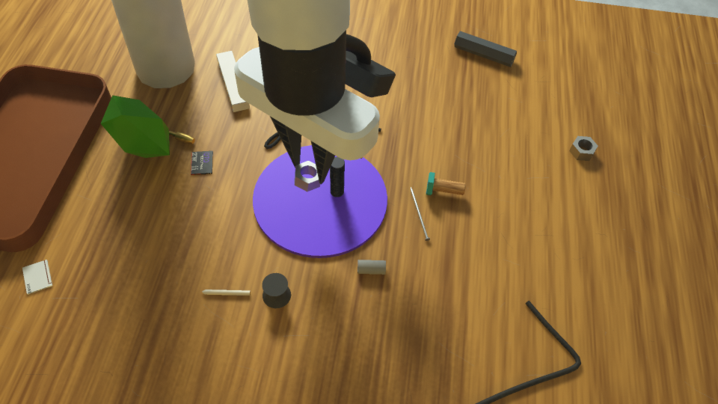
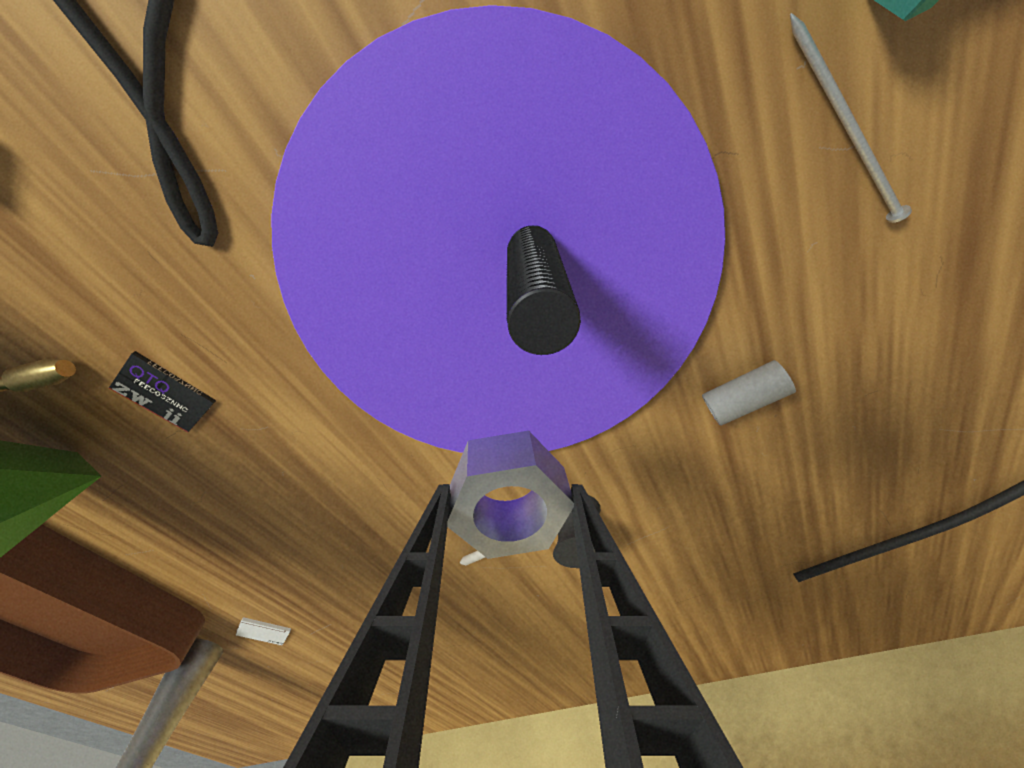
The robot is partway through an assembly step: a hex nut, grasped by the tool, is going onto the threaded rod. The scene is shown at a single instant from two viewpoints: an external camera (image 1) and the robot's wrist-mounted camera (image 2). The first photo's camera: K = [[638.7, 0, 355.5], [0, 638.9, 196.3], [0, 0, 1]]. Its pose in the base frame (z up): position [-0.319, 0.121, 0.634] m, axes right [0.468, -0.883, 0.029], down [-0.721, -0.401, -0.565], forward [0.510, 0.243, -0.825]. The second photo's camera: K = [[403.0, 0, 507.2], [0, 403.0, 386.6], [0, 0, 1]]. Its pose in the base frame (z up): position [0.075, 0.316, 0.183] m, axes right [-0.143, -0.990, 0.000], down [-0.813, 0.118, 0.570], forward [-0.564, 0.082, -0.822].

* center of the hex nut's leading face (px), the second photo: x=506, y=475
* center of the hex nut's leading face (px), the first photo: x=307, y=180
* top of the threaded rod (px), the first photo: x=337, y=162

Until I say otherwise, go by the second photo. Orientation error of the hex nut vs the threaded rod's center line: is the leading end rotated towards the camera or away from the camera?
away
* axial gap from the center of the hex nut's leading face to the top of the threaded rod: 5.1 mm
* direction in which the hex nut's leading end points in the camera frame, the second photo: [-0.07, -0.46, 0.89]

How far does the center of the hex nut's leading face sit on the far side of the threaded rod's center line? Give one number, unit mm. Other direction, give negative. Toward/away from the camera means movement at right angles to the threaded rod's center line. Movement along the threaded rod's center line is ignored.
39.4

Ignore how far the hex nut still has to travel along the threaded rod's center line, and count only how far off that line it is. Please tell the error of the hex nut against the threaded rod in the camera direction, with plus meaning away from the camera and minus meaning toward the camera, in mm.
+39.4 mm

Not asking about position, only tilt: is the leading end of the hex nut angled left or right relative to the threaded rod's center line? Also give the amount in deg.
4° left
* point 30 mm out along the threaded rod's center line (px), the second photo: x=559, y=414
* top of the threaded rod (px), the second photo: x=544, y=324
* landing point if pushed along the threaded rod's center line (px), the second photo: x=506, y=461
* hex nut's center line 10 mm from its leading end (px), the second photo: x=509, y=503
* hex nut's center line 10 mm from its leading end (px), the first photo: x=308, y=174
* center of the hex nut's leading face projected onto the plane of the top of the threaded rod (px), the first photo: x=307, y=183

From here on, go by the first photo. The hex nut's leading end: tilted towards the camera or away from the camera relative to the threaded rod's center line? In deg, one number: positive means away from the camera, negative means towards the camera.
-4
